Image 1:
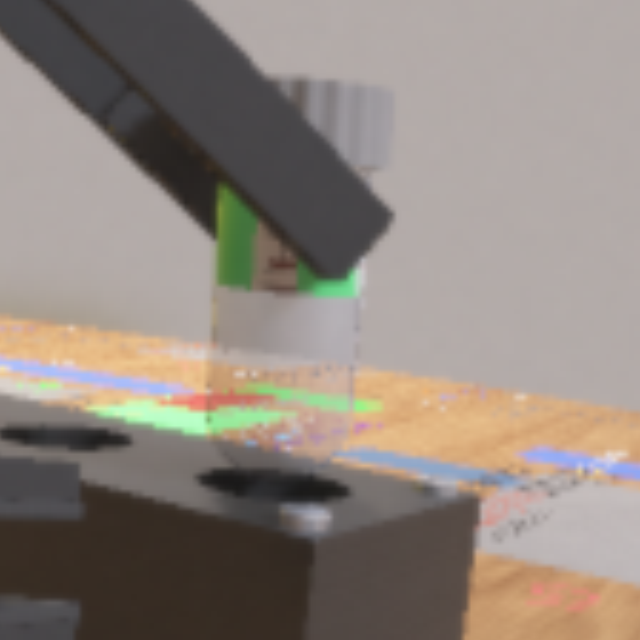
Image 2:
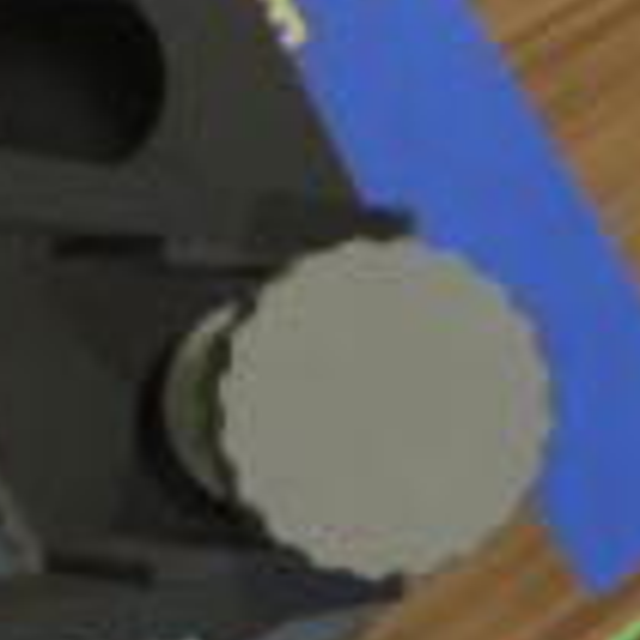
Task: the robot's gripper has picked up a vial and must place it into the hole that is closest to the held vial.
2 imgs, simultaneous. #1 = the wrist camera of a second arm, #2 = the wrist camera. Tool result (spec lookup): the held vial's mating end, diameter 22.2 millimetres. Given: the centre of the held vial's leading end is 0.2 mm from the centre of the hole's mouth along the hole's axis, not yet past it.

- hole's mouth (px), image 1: [274, 484]
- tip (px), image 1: [273, 479]
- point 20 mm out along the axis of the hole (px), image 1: [285, 352]
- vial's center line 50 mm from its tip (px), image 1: [297, 148]
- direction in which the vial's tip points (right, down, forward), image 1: [-0.06, 0.97, 0.24]
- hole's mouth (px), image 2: [239, 421]
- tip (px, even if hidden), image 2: [250, 401]
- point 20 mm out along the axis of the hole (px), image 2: [279, 422]
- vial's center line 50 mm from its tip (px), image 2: [360, 406]
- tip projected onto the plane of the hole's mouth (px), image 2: [249, 401]
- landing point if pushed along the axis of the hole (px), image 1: [273, 480]

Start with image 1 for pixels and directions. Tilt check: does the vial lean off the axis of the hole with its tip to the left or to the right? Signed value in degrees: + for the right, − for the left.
+1

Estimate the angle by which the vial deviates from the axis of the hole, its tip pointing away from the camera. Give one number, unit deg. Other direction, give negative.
+1

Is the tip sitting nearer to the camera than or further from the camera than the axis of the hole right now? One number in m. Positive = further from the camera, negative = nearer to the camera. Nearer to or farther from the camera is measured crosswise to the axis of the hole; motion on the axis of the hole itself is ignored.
+0.003

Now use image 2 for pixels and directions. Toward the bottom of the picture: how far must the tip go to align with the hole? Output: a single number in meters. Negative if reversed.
+0.002

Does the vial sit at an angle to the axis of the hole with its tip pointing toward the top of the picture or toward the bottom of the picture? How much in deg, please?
up, 1°
